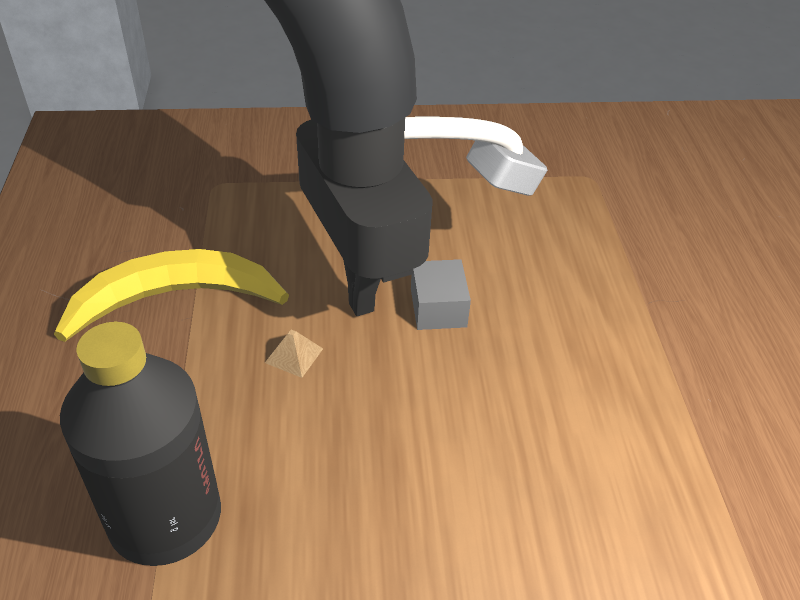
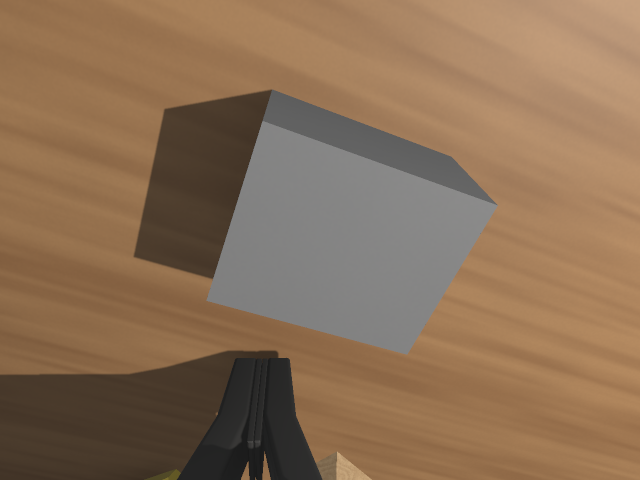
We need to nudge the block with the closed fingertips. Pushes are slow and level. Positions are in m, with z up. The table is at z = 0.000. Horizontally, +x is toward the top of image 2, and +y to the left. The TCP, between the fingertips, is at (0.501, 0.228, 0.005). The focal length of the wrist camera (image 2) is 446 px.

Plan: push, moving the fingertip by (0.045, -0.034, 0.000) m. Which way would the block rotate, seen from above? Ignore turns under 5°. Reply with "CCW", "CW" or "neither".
CCW

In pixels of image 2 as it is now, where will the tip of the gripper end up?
(386, 242)
